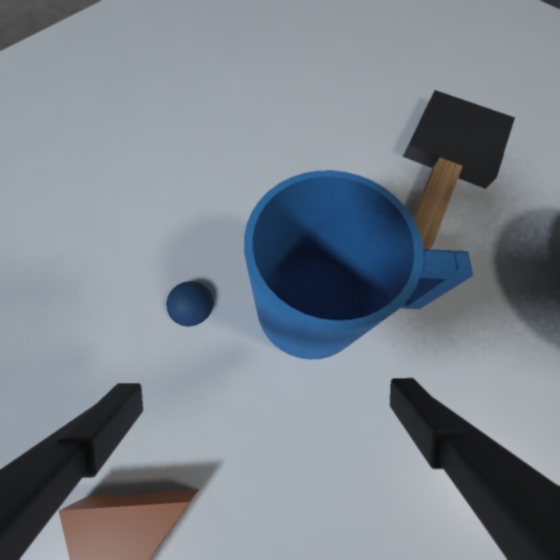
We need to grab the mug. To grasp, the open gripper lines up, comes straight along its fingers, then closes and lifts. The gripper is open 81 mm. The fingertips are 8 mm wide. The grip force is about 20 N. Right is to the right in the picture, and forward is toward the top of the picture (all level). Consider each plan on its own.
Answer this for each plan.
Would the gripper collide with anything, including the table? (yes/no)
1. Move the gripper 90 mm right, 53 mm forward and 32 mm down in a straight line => yes
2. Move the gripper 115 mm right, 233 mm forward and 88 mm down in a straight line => yes
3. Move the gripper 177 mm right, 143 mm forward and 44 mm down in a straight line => yes
